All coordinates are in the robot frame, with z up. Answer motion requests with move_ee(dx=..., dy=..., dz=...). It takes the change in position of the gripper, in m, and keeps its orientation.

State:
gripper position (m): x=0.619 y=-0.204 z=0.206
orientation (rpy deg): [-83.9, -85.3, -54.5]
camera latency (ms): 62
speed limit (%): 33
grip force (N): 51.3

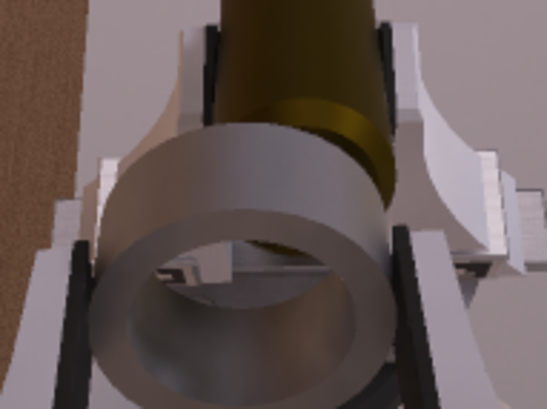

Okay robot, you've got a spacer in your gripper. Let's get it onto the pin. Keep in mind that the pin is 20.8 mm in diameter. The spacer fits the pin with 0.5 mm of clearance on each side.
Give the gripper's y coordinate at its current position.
-0.204

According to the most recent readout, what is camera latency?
62 ms

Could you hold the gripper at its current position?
move_ee(dx=0.000, dy=0.000, dz=0.000)
